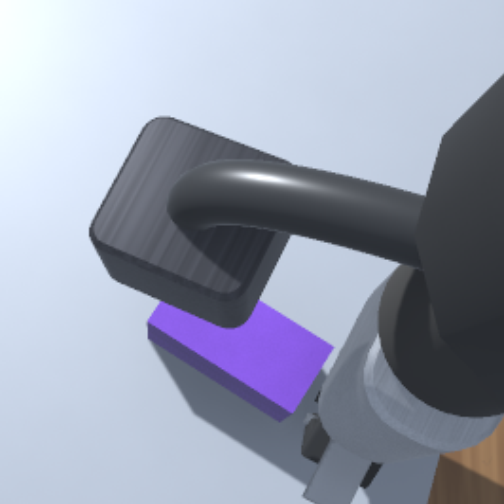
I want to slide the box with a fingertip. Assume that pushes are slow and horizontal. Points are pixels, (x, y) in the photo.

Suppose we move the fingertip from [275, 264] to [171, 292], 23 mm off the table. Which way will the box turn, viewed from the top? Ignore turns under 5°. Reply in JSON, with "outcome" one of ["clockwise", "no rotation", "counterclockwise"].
{"outcome": "counterclockwise"}
